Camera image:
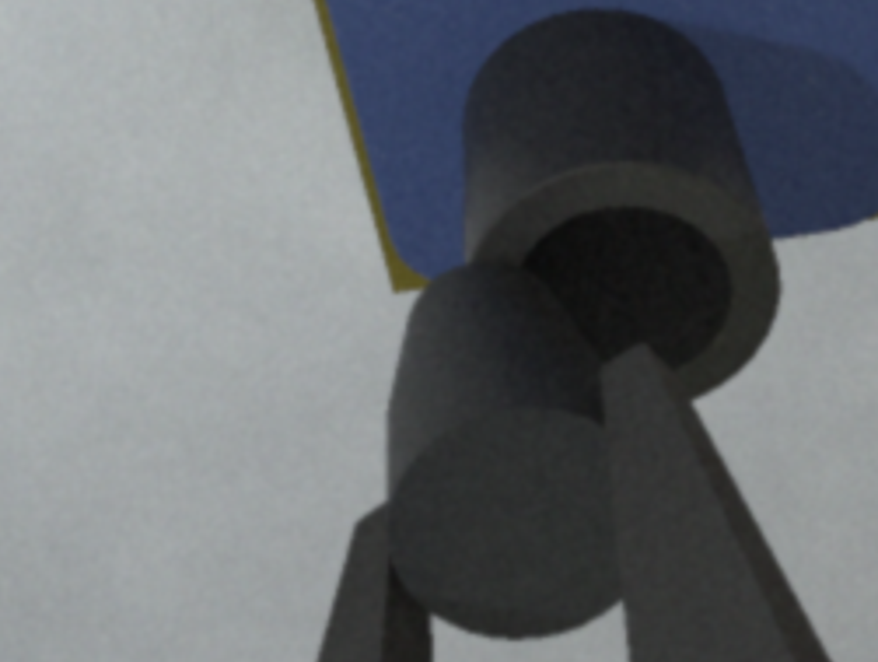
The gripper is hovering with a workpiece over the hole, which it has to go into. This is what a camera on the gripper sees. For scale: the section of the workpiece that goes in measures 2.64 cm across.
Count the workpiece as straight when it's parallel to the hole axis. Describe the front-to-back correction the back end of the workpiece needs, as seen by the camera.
Leaning away from the camera

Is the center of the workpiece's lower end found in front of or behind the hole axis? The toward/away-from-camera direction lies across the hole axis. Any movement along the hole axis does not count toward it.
Behind

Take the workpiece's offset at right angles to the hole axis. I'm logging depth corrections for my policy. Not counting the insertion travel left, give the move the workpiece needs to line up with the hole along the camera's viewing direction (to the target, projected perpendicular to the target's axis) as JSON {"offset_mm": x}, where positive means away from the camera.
{"offset_mm": -2.6}

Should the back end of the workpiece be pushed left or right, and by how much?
Left, 6°

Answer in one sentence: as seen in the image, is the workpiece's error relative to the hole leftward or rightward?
Its error is leftward.

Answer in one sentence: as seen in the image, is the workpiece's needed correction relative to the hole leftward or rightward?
Its needed correction is rightward.
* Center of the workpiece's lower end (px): x=484, y=331
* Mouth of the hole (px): x=622, y=296
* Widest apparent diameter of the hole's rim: 219 px
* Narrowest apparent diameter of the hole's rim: 175 px
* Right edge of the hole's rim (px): x=732, y=288
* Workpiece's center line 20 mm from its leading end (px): x=503, y=426
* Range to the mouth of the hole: 19.8 cm
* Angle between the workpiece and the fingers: 9°
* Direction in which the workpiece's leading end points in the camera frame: [-0.02, -0.29, 0.96]
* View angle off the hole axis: 38°
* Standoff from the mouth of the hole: 0.0018 m
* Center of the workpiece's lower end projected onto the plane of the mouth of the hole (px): x=484, y=322
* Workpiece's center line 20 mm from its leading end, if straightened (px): x=488, y=446
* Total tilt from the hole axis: 9°
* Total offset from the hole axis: 0.0177 m
